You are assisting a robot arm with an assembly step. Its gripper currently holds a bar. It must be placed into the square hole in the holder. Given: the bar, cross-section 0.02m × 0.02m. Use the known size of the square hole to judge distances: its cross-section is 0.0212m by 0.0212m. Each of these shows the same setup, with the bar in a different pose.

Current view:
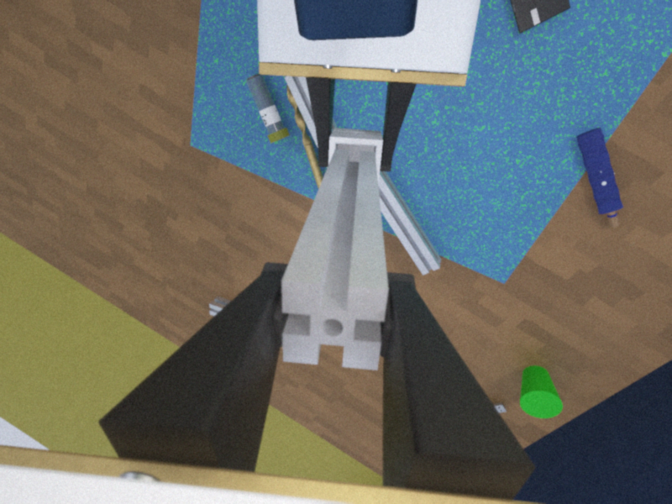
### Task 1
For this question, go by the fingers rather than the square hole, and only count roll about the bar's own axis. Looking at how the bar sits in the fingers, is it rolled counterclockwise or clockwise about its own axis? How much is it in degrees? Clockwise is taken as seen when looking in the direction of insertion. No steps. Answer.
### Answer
0°

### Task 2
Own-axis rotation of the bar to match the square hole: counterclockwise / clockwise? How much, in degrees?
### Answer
0°

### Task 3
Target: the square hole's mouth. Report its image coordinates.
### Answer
(354, 165)

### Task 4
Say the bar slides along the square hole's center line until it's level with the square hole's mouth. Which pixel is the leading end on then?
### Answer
(354, 165)

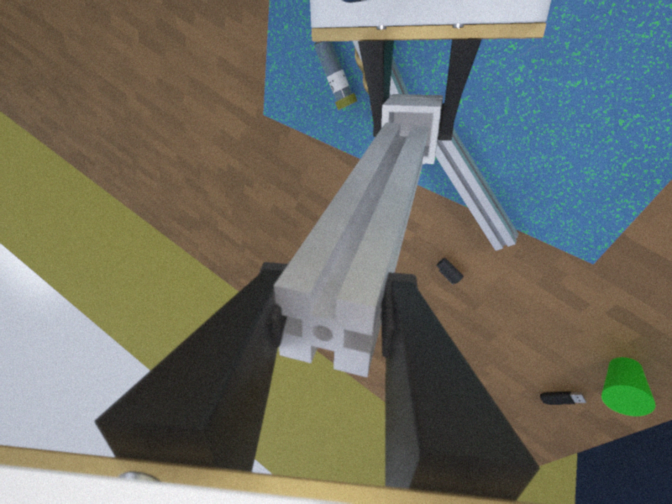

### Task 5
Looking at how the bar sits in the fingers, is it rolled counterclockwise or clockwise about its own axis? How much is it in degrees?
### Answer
counterclockwise, 1°

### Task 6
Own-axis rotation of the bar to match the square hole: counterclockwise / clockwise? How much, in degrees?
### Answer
counterclockwise, 3°

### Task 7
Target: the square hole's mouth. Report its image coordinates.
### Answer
(408, 135)

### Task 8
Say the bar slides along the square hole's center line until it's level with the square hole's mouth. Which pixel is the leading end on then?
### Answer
(406, 139)

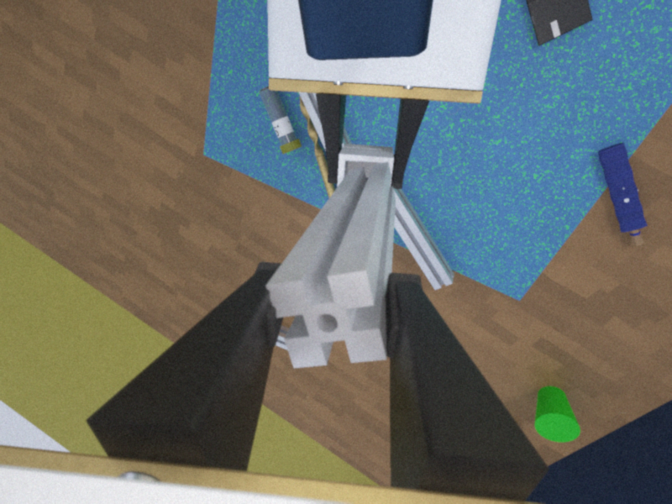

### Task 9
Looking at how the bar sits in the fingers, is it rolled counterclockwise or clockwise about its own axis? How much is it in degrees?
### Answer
counterclockwise, 17°

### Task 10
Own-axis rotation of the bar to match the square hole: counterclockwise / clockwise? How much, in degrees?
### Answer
clockwise, 17°

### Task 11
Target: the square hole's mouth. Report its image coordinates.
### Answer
(363, 182)

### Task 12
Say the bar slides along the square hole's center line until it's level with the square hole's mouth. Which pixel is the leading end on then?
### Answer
(373, 183)
